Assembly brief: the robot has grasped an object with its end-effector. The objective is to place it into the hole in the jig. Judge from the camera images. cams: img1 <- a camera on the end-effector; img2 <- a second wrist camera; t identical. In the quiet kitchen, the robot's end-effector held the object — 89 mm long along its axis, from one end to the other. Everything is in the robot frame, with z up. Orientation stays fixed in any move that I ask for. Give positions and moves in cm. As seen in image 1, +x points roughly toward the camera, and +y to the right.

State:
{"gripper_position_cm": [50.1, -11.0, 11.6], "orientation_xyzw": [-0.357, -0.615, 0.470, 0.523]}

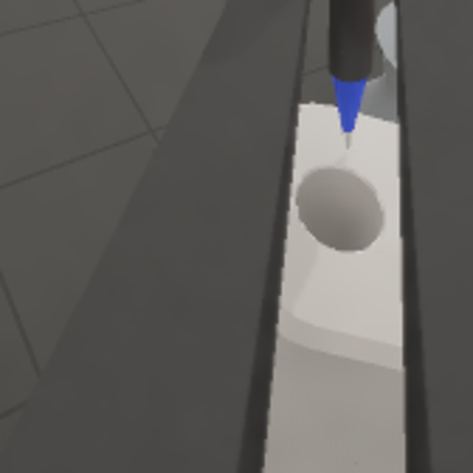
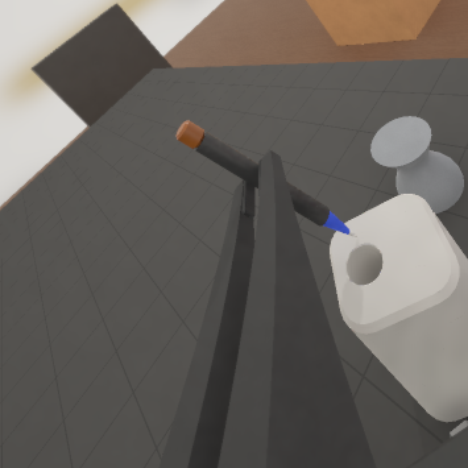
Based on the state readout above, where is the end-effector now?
[50.1, -11.0, 11.6]

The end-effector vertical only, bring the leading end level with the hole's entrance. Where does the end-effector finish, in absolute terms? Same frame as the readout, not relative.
[50.1, -11.0, 11.5]
